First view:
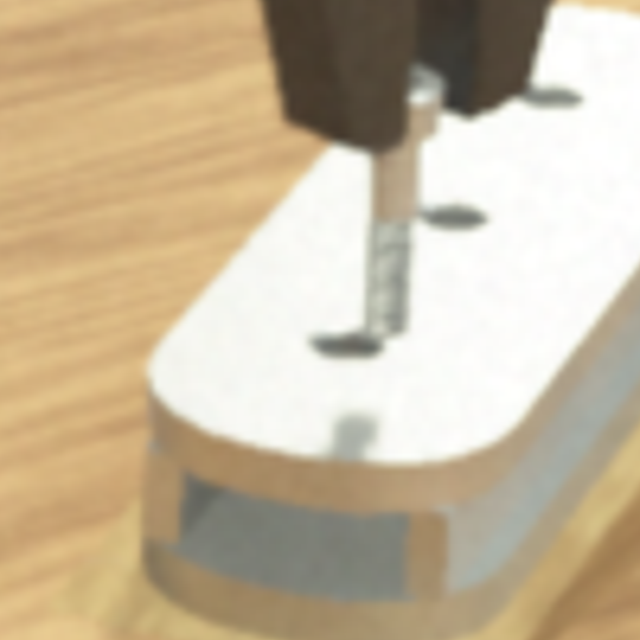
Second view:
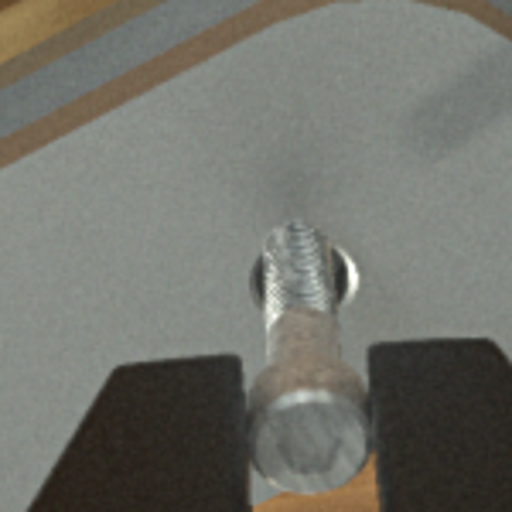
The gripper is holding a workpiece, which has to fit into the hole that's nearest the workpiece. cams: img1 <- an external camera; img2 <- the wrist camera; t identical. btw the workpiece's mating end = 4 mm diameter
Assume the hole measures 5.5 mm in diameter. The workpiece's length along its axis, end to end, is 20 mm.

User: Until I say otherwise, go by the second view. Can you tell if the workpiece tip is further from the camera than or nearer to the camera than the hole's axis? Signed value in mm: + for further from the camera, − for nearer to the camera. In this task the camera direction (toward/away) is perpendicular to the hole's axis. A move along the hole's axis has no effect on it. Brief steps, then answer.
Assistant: The second view: tip at (296, 249), hole at (303, 282)
The first view: tip at (386, 328), hole at (346, 344)
Let g be the gap along the axis, d the offset away from the second view's camera, and s the offset to the right in the second view
s ≈ -0.2 mm
In the second view it looks -1.9 mm out along the axis: 0.5 g + 0.86 d = -1.9
In the first view it looks 1.3 mm out along the axis: 0.9 g + 0.3 d - 0.31 s = 1.3
Solving: g = 2.6 mm, d = -3.7 mm
Final answer: -3.7
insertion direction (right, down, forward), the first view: [-0.01, 0.95, 0.31]
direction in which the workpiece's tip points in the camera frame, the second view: [-0.10, -0.49, 0.87]
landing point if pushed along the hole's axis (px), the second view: (295, 226)
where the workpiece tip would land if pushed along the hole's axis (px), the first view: (384, 361)
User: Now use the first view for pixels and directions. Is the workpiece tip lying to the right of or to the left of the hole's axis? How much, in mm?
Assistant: 2.9 mm right
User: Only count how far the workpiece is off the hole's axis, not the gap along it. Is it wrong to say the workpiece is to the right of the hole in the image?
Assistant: No
